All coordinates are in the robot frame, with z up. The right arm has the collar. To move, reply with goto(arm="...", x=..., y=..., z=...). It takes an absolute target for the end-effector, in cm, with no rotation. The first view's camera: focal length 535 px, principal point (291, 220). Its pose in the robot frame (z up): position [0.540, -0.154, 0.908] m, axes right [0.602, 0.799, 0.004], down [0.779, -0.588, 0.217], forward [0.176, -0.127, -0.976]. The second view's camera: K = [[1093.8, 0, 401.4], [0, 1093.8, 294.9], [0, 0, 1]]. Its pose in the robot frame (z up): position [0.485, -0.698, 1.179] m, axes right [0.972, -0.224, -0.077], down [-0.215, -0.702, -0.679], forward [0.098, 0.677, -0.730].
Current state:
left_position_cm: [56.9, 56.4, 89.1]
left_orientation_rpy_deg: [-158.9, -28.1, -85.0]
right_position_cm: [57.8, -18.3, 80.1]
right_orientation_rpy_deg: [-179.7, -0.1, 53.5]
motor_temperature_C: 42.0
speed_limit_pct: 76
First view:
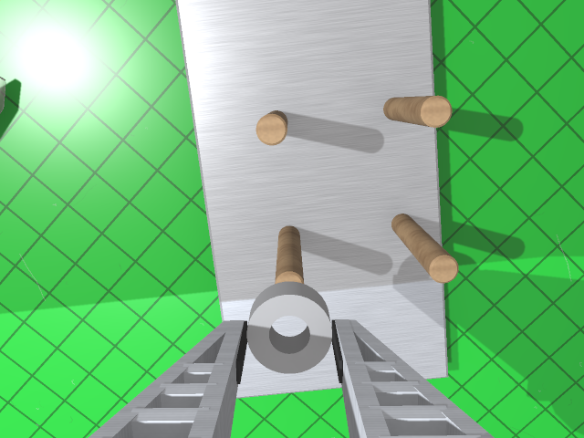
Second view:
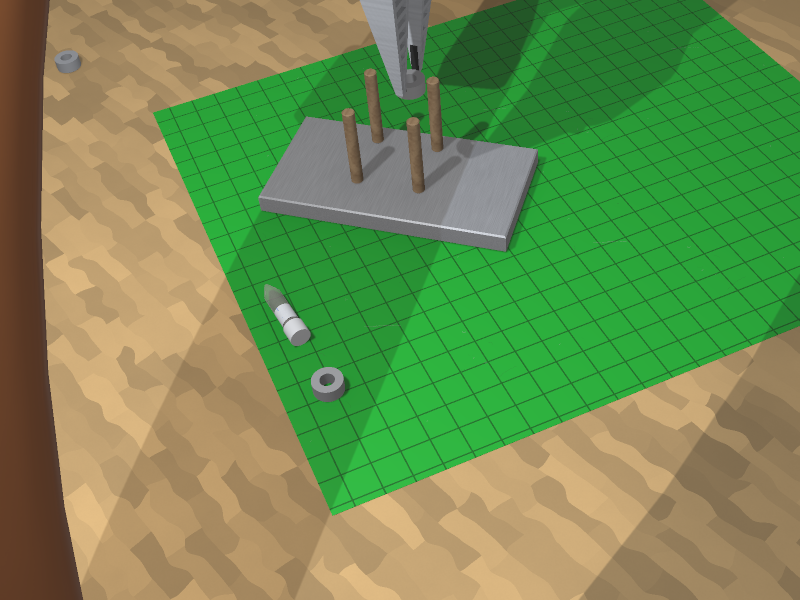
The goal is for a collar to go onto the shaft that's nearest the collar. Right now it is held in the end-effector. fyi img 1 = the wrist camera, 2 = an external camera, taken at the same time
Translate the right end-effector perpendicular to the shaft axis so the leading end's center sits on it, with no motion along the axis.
goto(arm="right", x=57.8, y=-18.3, z=80.1)
